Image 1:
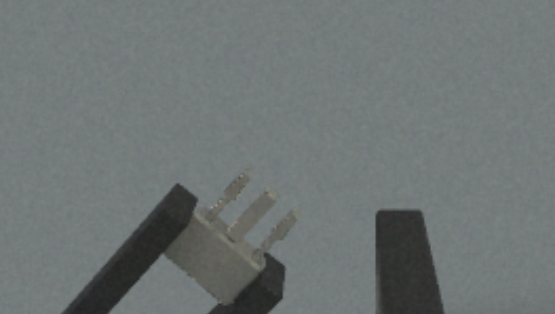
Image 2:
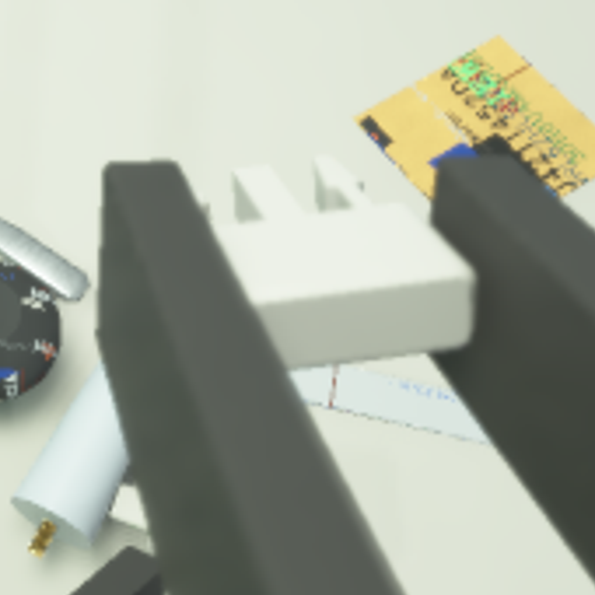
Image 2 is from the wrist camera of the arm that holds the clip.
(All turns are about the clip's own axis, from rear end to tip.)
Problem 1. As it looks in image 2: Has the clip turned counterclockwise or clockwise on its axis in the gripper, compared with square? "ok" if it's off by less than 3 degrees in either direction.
Counterclockwise
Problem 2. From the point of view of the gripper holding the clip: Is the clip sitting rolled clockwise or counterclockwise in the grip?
Counterclockwise
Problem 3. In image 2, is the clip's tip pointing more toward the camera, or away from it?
Away
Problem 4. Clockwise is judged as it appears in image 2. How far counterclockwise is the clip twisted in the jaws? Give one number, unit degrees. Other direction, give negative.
+7.6
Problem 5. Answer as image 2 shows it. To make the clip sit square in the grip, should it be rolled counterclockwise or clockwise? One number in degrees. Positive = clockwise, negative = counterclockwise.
+7.6
